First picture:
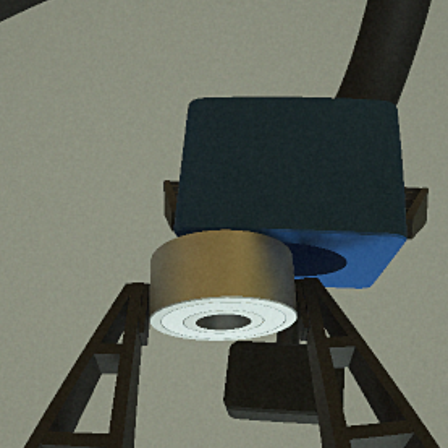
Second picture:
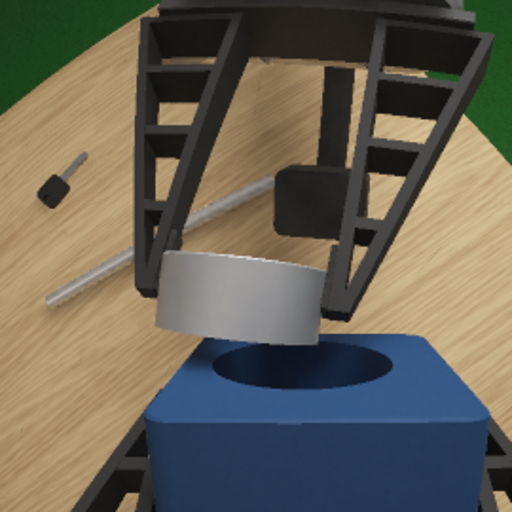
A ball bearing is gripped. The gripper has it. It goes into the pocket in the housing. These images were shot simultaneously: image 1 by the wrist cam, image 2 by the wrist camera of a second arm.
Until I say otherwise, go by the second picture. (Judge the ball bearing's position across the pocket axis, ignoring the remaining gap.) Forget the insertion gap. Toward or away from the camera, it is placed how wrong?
Too far away from the camera
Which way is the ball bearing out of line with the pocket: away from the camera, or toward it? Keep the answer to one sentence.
It is out of line away from the camera.
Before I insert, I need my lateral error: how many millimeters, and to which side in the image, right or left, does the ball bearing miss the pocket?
13.8 mm, left
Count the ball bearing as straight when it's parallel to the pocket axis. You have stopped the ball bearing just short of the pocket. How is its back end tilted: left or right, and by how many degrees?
Right, 8°
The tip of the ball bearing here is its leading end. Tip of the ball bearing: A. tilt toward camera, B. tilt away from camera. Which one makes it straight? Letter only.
B
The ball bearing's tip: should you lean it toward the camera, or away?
away
